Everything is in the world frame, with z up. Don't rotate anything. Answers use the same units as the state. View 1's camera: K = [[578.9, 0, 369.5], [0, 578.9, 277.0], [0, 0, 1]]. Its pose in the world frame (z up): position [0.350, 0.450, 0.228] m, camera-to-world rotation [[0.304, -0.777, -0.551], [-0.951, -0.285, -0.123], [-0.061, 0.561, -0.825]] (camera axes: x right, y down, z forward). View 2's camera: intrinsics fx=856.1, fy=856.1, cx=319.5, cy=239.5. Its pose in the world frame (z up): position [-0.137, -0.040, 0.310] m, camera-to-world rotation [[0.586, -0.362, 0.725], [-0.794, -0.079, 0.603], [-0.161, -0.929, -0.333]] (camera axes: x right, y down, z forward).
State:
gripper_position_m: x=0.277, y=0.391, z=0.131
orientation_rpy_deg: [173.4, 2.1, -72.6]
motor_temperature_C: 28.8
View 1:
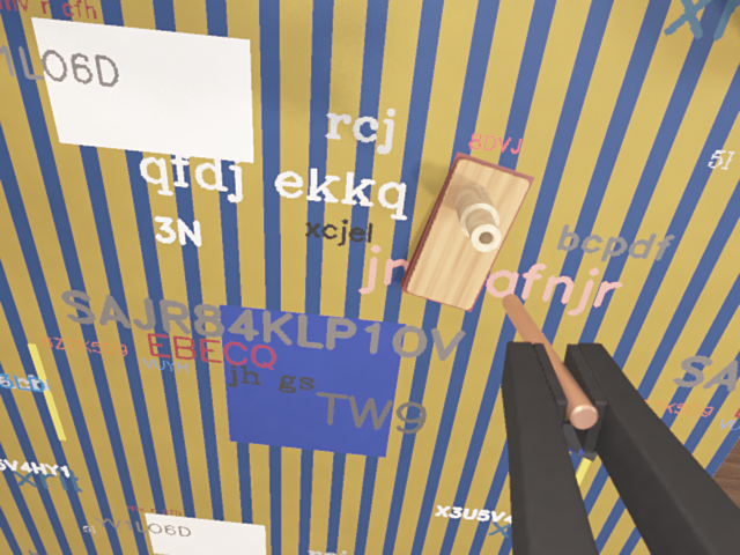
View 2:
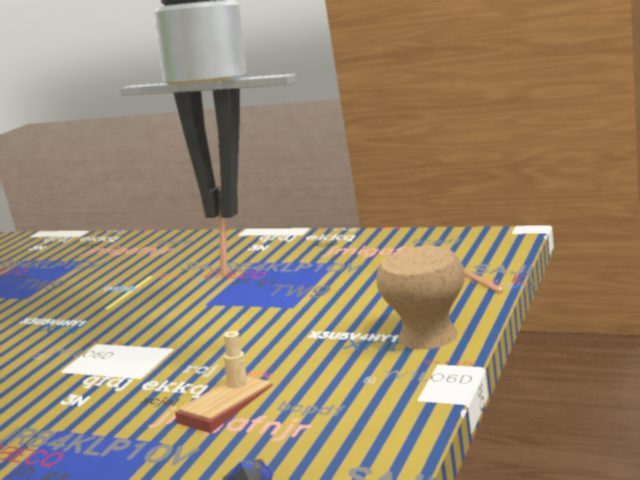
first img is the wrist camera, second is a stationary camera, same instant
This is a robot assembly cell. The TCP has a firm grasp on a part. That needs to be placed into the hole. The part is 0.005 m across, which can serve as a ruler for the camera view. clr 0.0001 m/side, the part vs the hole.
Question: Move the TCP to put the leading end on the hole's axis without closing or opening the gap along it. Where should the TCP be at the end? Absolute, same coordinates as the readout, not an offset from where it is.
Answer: x=0.277, y=0.391, z=0.131
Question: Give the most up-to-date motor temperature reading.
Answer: 28.8 C
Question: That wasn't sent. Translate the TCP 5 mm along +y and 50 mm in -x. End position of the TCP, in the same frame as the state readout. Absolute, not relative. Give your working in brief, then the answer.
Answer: Now at x=0.277, y=0.391, z=0.131
Move by x=-0.050, y=0.005, z=0.000
x: 0.277 - 0.050 = 0.227
y: 0.391 + 0.005 = 0.396
z: 0.131 + 0.000 = 0.131
Final answer: x=0.227, y=0.396, z=0.131
